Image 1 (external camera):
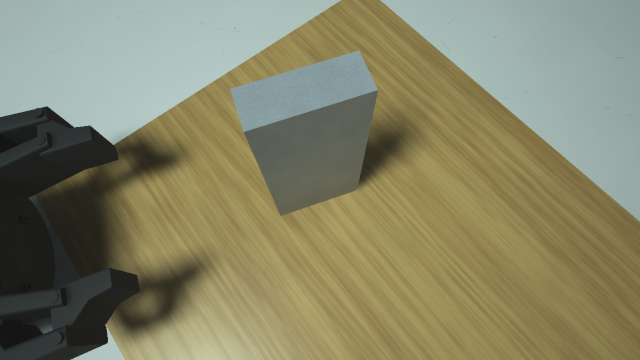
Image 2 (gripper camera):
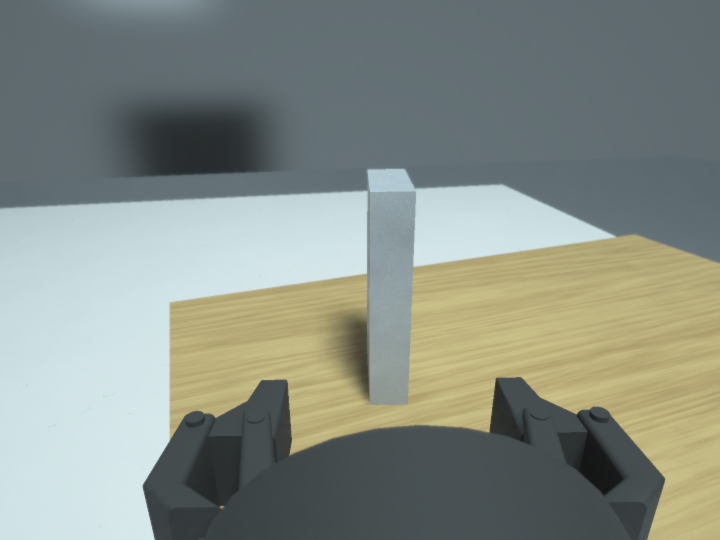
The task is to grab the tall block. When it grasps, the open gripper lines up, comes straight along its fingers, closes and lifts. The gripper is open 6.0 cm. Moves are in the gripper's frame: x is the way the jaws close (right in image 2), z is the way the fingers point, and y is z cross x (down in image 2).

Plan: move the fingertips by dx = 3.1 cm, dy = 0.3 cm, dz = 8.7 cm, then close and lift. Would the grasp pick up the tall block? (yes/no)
no
